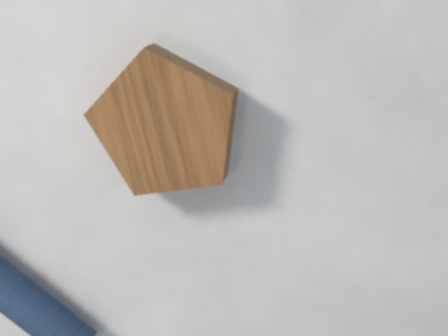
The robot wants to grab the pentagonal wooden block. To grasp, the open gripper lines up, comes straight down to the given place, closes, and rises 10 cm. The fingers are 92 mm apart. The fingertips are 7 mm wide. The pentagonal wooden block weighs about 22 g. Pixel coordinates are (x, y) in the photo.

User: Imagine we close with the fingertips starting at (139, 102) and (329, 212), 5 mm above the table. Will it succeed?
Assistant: No.
